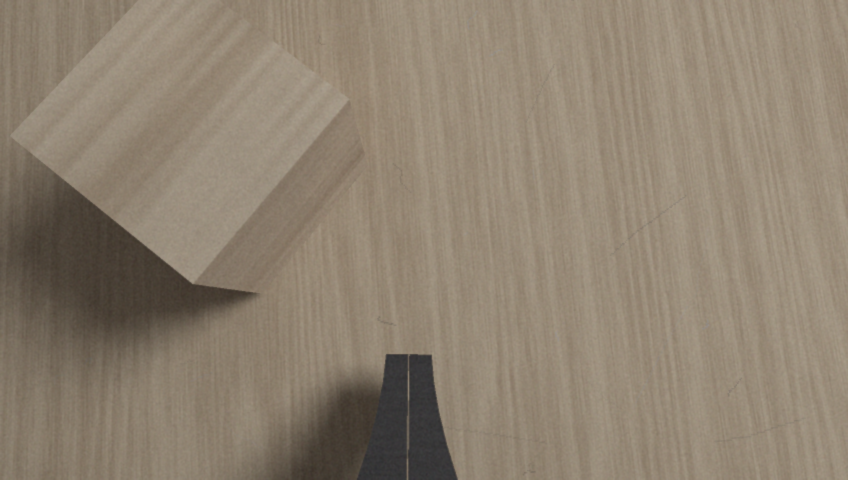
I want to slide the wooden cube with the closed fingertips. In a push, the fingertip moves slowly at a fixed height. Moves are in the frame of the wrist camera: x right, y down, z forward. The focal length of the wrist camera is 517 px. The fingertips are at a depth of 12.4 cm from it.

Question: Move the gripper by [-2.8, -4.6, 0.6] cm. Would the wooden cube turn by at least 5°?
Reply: Yes.

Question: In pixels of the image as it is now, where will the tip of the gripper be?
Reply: [299, 180]

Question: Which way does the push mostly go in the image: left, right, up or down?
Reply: up

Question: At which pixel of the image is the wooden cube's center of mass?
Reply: [224, 153]

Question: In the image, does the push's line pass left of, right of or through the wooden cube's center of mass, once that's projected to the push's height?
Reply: Right of it

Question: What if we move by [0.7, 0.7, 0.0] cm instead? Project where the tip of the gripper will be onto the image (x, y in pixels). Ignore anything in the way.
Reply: [436, 398]
